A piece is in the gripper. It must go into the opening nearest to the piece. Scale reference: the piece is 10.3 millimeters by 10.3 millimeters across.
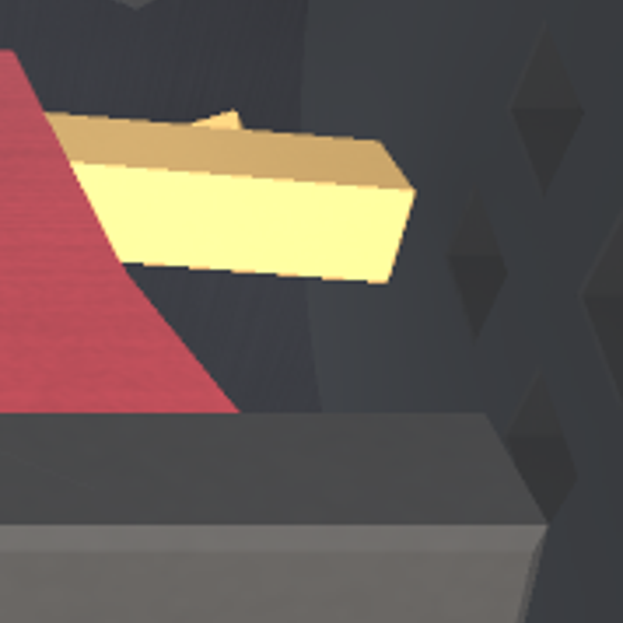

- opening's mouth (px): (474, 263)
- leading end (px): (385, 211)
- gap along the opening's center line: 8 mm
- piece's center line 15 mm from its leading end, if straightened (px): (234, 211)
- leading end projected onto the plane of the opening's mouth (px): (461, 211)
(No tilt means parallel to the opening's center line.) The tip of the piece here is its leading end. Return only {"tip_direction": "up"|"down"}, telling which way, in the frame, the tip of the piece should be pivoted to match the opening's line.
{"tip_direction": "up"}
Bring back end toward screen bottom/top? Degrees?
Toward screen bottom, 4°
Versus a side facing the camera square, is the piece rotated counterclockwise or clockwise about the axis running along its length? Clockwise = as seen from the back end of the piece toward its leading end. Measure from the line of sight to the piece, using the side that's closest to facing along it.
clockwise
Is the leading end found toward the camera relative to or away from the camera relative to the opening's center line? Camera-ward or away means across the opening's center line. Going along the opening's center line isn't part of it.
away
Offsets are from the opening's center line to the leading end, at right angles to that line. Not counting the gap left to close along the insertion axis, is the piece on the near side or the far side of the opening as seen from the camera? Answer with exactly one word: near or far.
far
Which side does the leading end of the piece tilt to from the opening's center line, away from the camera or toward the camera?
away
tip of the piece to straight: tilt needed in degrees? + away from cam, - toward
-5°
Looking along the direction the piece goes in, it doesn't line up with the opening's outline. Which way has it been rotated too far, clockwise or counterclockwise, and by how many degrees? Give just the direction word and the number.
counterclockwise 20
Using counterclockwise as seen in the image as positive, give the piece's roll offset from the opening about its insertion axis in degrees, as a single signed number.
20
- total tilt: 7°
